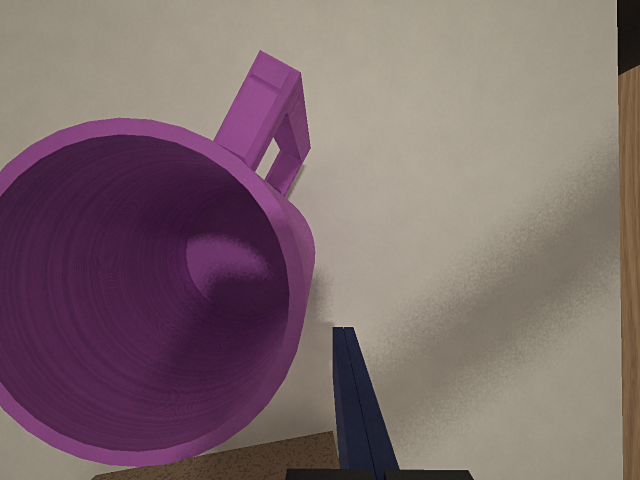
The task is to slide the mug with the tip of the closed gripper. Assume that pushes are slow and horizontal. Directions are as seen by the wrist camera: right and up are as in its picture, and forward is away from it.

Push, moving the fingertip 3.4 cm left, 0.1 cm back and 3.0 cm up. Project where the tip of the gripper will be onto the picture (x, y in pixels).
(266, 282)

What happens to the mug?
It slides along with almost no turn.
